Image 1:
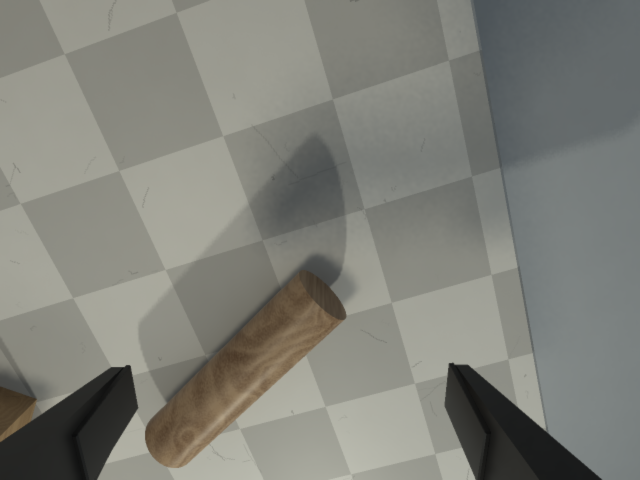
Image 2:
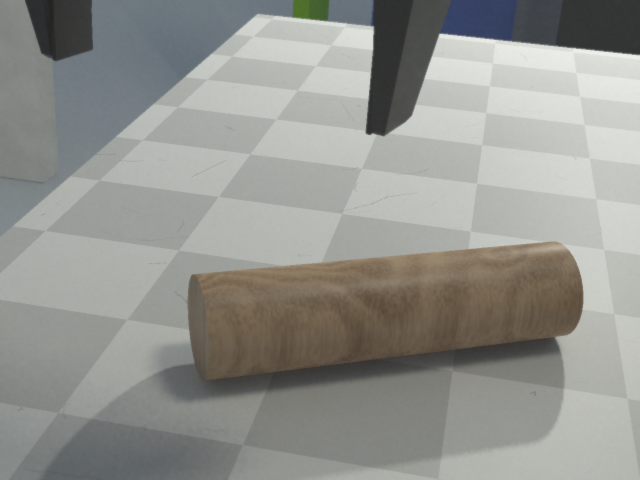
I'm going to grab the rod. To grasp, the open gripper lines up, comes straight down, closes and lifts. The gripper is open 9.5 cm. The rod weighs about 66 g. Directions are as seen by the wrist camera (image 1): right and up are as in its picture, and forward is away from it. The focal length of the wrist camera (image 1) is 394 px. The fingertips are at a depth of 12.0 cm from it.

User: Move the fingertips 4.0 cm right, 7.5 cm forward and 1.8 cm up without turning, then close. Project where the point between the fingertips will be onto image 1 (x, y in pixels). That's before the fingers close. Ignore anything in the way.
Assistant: (381, 293)

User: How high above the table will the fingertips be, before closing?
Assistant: 2.1 cm

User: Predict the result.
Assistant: A finger hits the rod on the way in.
